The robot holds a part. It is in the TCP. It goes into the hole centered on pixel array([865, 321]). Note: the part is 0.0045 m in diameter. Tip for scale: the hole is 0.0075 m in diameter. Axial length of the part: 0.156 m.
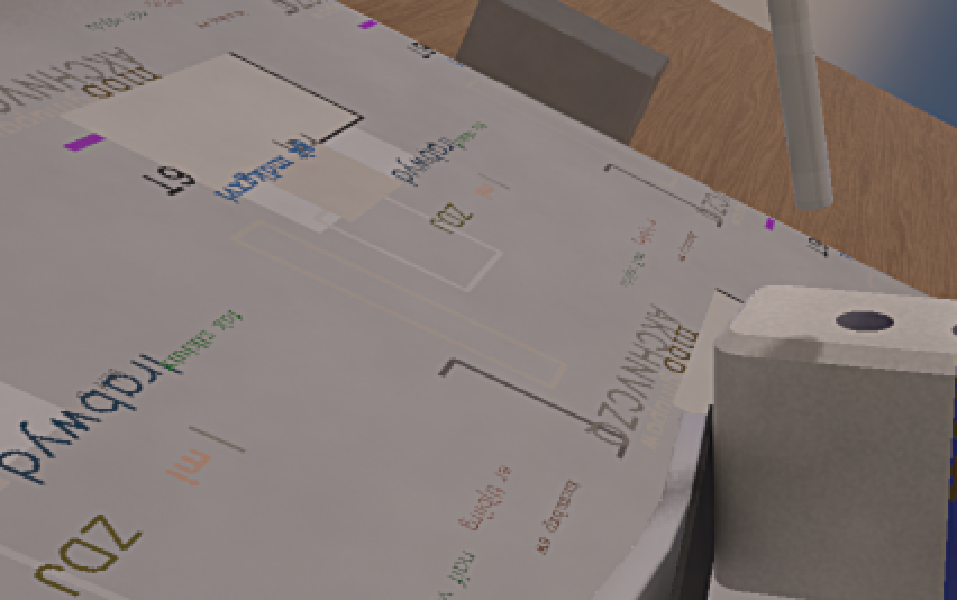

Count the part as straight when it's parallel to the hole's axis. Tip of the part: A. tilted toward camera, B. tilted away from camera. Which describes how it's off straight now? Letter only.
B
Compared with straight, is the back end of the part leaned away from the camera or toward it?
Toward the camera
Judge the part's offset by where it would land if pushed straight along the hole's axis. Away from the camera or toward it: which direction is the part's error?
Toward the camera.
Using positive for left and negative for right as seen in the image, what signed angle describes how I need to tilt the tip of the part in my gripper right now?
8.2°
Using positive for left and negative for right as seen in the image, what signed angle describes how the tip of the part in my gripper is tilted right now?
-8.2°
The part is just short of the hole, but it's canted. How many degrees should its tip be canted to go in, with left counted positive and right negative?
+8.2°
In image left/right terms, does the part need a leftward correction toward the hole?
No
